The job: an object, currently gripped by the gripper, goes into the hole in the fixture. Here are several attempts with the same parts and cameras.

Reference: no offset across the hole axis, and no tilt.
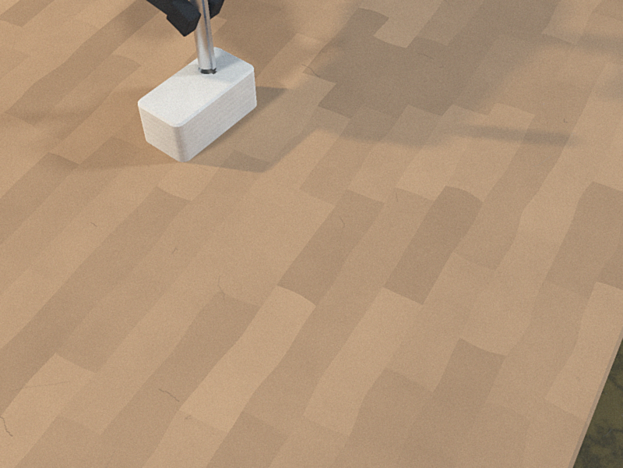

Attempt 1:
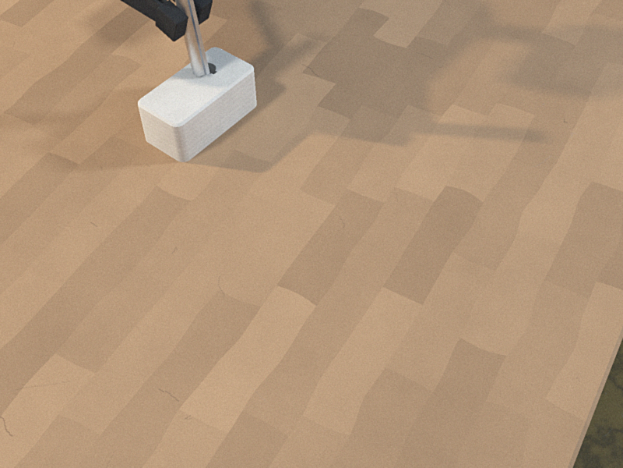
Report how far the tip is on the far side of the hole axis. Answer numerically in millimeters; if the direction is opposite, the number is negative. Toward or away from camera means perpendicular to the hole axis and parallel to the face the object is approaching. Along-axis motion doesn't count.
-3.1
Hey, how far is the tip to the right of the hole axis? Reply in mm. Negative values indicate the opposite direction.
-3.9
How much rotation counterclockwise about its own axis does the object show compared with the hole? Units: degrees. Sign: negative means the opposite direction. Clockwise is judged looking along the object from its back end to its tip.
0
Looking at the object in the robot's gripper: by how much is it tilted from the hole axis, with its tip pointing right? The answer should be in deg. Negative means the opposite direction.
4
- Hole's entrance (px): (207, 68)
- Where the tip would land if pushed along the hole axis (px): (201, 72)

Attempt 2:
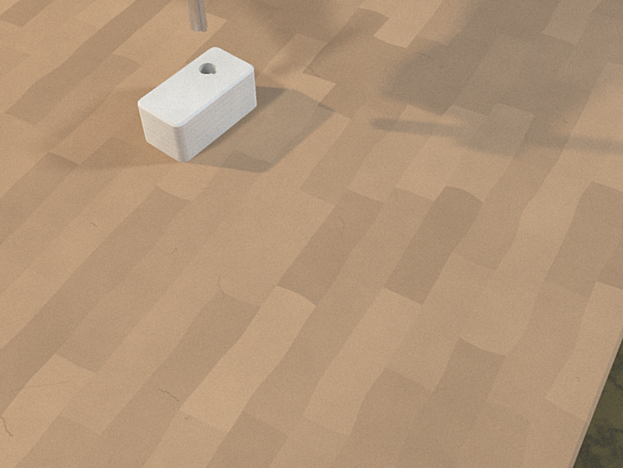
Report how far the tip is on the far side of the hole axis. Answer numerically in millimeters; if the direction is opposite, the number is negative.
-0.9
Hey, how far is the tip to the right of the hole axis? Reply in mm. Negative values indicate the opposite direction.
-1.3
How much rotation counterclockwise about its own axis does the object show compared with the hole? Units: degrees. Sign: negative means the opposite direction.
-13
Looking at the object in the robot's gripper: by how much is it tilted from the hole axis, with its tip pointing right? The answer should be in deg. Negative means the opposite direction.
0
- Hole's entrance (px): (207, 68)
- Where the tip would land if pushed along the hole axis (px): (205, 69)

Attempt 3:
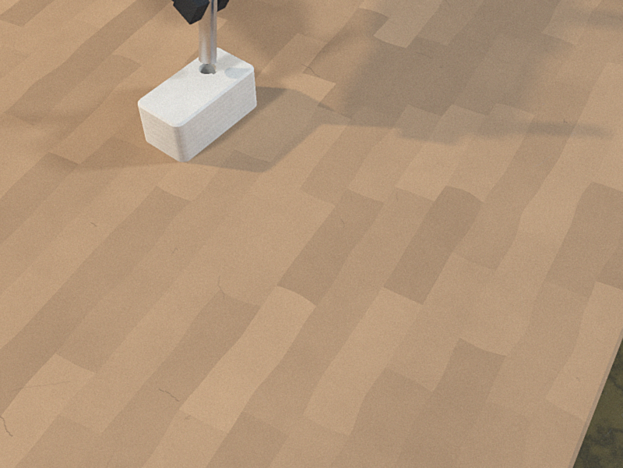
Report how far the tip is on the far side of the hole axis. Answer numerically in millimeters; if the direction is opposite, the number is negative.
-2.3
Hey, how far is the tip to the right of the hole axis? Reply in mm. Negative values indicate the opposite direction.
0.5
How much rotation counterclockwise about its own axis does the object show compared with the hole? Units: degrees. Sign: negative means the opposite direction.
0
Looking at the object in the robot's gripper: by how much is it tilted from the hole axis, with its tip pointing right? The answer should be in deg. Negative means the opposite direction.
-7
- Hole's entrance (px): (207, 68)
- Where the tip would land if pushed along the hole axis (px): (208, 70)

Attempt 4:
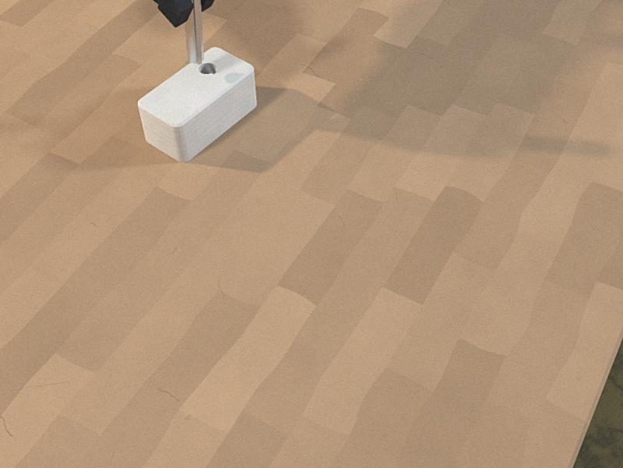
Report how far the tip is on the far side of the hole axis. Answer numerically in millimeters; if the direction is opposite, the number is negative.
-4.6
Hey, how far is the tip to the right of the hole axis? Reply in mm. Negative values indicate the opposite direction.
-5.8
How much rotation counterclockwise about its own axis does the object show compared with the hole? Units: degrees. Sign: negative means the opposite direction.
-22
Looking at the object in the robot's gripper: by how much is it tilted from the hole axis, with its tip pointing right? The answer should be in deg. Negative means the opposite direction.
-4
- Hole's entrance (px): (207, 68)
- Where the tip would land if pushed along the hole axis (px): (198, 74)

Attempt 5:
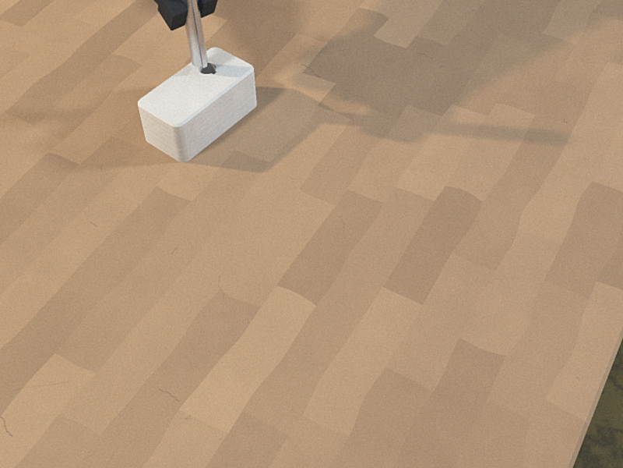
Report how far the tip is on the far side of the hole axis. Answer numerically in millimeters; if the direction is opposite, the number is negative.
1.1
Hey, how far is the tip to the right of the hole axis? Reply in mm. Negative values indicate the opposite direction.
-3.8
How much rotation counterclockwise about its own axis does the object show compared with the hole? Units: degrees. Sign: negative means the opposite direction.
-15
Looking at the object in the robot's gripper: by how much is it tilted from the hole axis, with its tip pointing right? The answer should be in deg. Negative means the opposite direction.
1
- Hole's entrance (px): (207, 68)
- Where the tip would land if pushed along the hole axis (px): (200, 68)

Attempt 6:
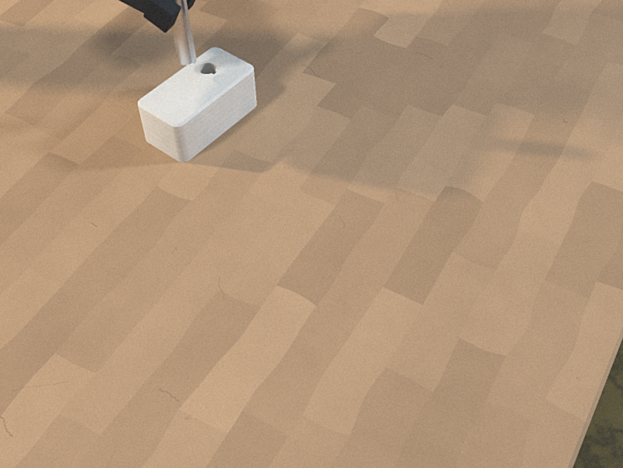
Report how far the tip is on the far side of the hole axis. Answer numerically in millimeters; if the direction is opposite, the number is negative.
-4.3
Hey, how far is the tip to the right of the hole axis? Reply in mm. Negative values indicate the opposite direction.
-11.1
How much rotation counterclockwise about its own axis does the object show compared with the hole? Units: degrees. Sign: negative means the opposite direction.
12
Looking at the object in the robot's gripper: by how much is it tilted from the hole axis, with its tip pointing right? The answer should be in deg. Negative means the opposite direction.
1
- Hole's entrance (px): (207, 68)
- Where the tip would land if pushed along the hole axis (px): (188, 75)

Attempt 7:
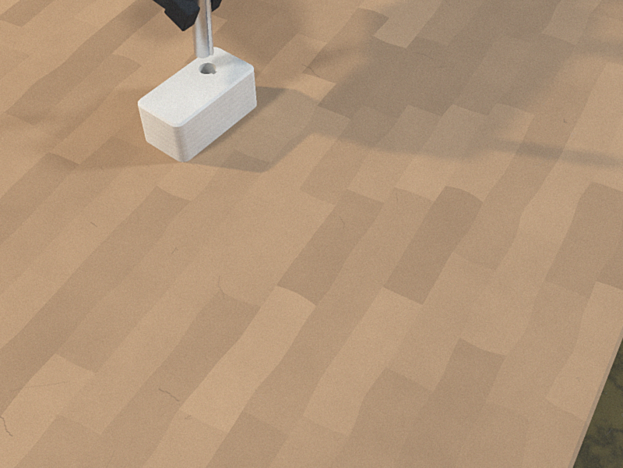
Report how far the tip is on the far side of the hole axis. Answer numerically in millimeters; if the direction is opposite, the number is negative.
-0.3
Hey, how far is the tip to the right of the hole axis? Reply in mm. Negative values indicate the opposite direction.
-1.5
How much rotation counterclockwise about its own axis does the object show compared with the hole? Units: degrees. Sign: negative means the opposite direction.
29
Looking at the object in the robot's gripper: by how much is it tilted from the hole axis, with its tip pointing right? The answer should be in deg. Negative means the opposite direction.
-3
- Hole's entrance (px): (207, 68)
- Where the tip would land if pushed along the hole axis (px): (204, 69)
